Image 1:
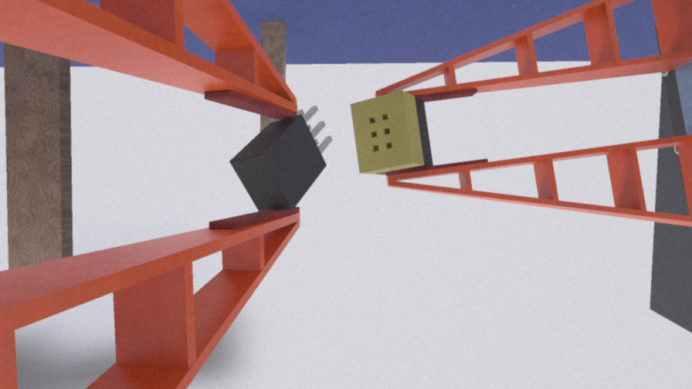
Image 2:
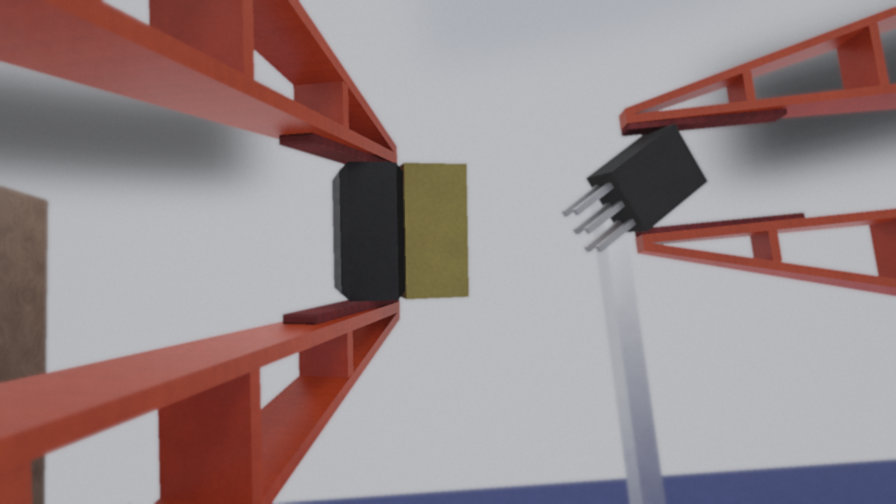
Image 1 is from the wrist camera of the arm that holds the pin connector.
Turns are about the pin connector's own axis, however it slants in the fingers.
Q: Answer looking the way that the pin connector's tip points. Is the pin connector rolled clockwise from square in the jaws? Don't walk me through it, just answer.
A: no
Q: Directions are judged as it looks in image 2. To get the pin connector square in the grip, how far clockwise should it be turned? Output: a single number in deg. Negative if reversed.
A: -9
